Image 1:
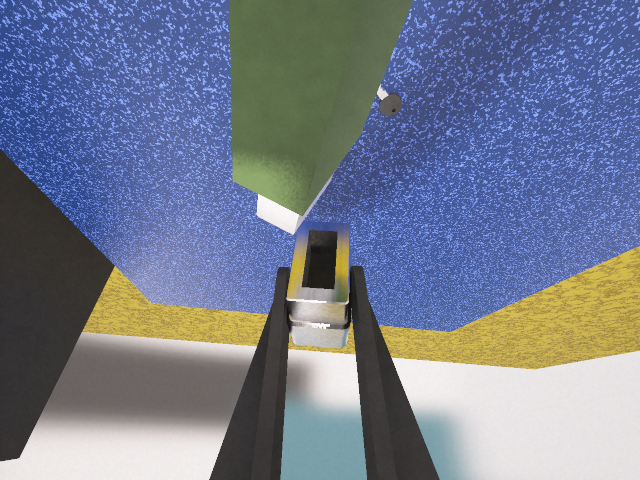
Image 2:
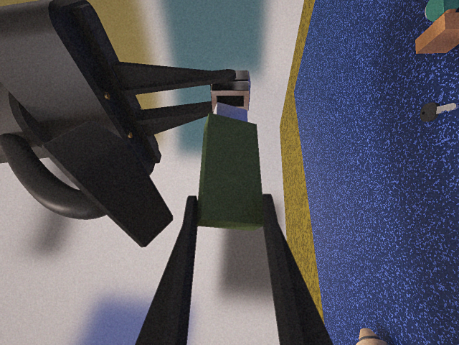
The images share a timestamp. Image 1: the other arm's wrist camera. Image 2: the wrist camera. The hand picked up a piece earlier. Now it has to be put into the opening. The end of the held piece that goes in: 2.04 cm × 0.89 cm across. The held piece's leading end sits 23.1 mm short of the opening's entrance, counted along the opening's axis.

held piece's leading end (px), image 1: [296, 199]
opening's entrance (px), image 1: [320, 257]
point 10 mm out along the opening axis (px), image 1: [320, 236]
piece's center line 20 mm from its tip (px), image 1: [314, 121]
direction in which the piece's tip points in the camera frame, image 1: [-0.23, 0.58, 0.78]
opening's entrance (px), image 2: [230, 101]
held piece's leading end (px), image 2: [230, 110]
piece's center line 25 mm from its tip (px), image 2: [230, 141]
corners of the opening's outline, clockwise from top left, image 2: [216, 95], [244, 95], [243, 106], [217, 107]
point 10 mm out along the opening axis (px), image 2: [230, 108]
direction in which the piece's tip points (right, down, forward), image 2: [0.00, -0.87, 0.49]
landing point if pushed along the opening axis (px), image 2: [230, 94]
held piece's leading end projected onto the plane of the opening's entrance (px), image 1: [302, 255]
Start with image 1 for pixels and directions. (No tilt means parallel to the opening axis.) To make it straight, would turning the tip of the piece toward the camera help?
Yes
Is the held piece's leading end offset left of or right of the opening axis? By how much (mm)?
5.3 mm left
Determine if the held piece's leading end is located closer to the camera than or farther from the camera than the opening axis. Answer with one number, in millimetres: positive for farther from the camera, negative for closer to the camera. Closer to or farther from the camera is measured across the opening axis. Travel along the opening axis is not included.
1.1
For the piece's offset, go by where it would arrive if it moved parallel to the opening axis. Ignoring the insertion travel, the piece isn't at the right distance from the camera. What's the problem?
It's too far from the camera.
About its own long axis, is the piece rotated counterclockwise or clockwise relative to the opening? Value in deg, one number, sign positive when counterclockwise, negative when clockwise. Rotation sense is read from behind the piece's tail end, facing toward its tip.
-20
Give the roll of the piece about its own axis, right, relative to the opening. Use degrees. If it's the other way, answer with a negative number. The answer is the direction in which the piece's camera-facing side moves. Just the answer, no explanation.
-20
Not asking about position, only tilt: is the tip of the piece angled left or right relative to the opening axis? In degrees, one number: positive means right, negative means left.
-14
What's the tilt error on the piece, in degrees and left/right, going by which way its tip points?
14° left
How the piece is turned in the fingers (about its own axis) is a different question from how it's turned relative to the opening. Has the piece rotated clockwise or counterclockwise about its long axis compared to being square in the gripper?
clockwise
